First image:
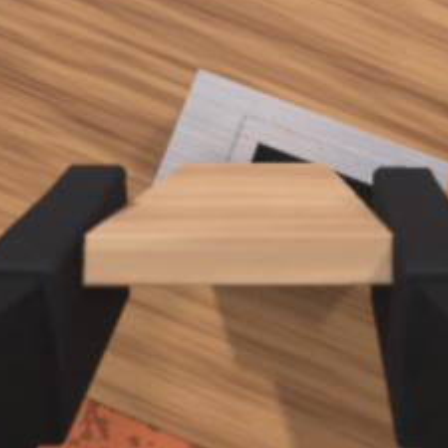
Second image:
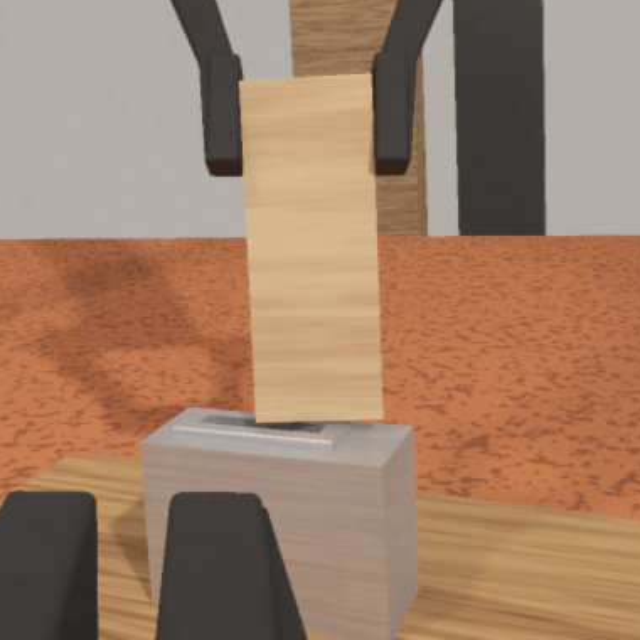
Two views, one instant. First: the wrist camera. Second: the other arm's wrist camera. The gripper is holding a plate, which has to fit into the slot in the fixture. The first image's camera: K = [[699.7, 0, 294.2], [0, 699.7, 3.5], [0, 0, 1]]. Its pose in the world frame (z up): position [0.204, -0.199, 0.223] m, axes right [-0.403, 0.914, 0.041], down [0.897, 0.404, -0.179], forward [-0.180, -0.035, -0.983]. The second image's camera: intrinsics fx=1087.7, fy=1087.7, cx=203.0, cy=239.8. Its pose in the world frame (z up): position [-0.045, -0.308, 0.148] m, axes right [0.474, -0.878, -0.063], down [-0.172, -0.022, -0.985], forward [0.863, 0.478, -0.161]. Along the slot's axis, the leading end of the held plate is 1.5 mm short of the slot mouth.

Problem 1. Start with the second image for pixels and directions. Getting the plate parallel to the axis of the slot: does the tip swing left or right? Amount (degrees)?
right, 0.4°
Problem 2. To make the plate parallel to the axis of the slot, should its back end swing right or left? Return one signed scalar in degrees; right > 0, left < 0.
-0.4
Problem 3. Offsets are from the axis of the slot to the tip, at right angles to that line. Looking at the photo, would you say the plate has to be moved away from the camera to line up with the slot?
Yes
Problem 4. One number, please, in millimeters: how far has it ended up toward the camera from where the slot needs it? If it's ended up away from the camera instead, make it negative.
+2.0 mm
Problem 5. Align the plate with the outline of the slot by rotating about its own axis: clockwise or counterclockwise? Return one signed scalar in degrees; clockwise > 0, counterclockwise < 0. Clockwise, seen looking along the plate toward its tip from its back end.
20.1
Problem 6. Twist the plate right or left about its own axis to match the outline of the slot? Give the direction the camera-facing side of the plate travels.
left
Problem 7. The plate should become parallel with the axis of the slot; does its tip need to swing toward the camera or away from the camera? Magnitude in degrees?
away, 2.4°
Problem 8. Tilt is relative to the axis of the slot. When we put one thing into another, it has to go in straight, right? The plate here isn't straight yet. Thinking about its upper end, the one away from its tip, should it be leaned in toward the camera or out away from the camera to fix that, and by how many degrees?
In toward the camera, 2.4 degrees.
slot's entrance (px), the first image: (321, 180)
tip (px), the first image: (256, 174)
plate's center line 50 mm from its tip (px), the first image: (250, 205)
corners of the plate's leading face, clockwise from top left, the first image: (185, 162), (326, 163), (327, 185), (184, 185)
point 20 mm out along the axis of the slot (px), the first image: (328, 187)
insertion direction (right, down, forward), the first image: [-0.04, 0.18, 0.98]
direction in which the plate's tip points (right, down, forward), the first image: [-0.03, 0.14, 0.99]
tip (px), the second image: (319, 418)
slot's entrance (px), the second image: (261, 423)
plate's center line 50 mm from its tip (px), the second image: (311, 233)
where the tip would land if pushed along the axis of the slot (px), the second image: (319, 423)
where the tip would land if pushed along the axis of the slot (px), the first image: (256, 173)
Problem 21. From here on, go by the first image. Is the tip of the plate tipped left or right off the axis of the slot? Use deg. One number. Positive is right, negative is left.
0.4
